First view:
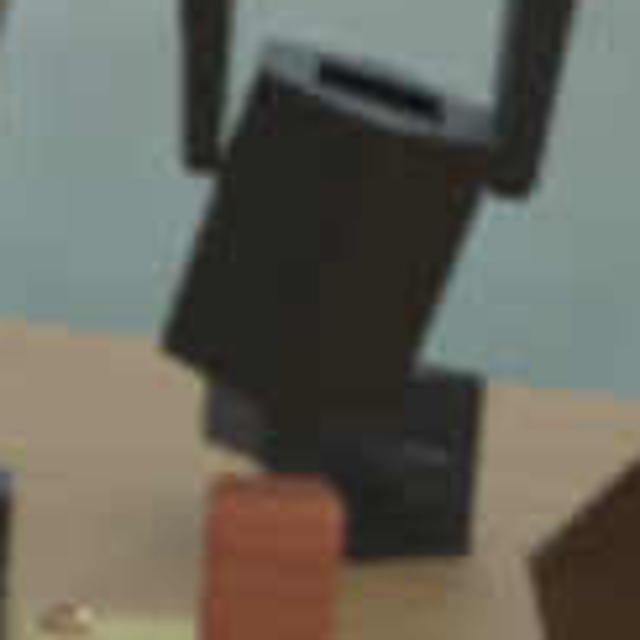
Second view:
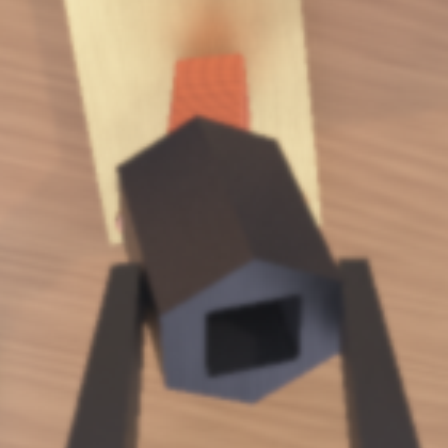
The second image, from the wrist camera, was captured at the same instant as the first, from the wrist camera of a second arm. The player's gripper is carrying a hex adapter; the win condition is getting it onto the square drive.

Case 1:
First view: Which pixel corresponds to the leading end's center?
(274, 367)

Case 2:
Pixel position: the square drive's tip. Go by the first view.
(276, 486)

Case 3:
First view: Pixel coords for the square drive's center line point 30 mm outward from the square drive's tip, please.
(299, 192)

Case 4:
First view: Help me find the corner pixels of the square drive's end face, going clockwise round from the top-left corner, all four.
(220, 471), (322, 478), (334, 502), (227, 494)

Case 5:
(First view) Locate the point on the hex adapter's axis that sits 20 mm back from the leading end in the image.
(341, 191)

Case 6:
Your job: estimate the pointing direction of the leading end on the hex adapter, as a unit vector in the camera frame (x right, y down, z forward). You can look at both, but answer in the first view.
[-0.28, 0.90, 0.33]

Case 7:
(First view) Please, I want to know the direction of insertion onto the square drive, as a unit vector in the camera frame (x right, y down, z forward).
[-0.06, 0.99, 0.11]

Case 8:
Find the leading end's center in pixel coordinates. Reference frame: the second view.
(198, 188)

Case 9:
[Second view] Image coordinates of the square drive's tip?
(208, 181)

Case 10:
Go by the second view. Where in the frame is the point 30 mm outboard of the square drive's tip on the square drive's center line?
(202, 289)

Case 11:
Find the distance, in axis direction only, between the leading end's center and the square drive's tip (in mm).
11.3

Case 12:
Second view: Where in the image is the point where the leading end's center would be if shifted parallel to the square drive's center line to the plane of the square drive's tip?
(200, 152)

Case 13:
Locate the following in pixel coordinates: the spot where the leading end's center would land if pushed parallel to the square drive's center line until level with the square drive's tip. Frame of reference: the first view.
(266, 474)

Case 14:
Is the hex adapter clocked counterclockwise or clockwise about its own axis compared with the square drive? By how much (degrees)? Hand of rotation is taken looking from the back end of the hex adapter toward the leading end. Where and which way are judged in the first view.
4.9° clockwise

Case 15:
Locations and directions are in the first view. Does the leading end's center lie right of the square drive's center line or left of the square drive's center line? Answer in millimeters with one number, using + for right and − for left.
-1.1

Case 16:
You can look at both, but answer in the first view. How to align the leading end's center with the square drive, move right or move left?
right

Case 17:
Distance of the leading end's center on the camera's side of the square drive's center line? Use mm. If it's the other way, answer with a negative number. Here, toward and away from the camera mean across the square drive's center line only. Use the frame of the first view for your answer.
-5.3

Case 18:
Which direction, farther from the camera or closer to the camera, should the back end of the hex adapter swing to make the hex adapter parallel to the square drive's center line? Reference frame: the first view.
farther

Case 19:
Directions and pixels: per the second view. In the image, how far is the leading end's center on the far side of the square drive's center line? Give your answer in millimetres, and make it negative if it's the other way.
-5.3

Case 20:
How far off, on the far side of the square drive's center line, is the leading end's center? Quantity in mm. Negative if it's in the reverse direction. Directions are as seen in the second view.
-5.3
